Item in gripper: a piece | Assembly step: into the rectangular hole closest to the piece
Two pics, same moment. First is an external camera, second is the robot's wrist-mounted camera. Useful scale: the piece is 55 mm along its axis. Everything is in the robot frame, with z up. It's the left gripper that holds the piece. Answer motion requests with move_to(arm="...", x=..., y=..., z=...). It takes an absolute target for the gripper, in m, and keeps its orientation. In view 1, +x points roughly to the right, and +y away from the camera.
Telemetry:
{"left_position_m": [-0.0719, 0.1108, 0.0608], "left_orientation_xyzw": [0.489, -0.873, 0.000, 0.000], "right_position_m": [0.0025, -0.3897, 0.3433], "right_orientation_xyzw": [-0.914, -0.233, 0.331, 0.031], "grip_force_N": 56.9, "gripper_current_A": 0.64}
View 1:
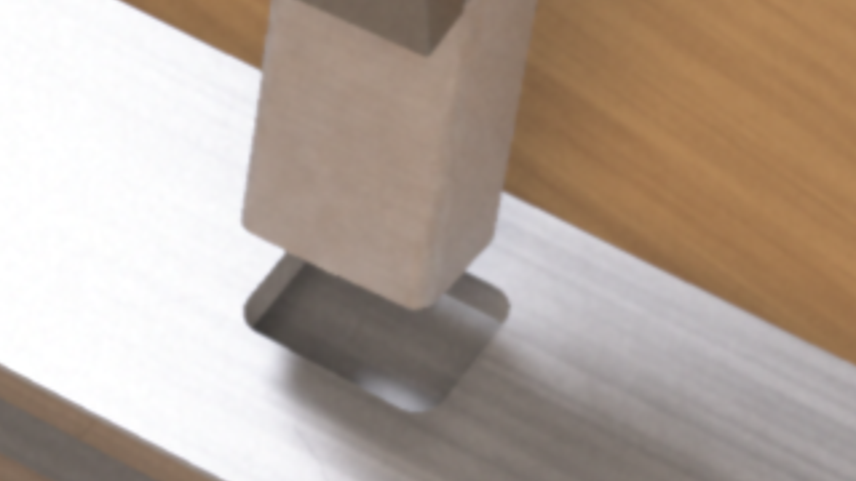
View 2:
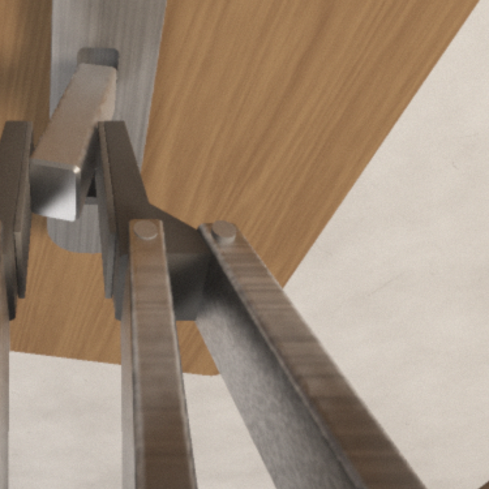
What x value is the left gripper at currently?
-0.0719 m
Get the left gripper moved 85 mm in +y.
move_to(arm="left", x=-0.0719, y=0.1958, z=0.0608)
